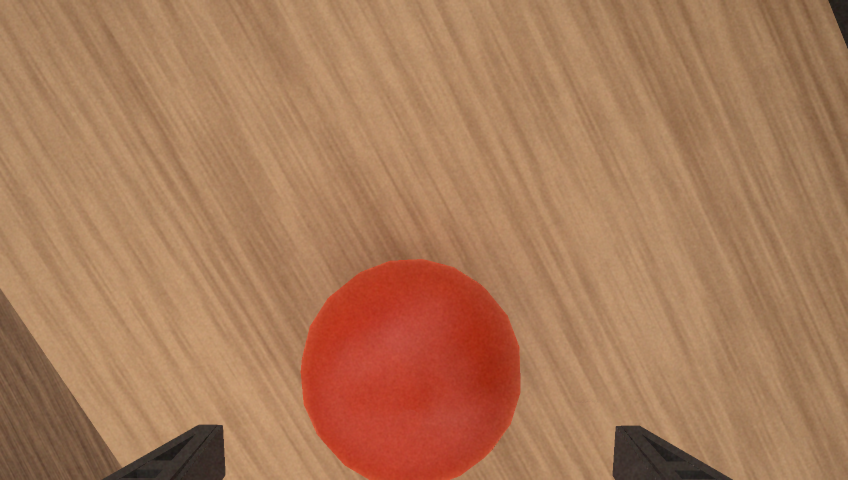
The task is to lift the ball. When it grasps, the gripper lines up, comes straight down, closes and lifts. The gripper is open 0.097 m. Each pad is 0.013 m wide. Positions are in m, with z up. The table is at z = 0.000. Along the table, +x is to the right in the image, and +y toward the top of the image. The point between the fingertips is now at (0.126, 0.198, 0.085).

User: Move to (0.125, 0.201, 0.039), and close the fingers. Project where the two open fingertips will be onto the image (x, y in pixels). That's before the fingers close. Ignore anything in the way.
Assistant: (275, 367) and (560, 368)

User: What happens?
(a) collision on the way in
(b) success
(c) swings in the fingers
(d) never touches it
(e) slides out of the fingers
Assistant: b

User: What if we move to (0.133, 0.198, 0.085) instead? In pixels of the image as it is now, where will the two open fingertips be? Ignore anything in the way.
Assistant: (252, 449) and (641, 450)

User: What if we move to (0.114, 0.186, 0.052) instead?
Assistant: (230, 429) and (536, 430)
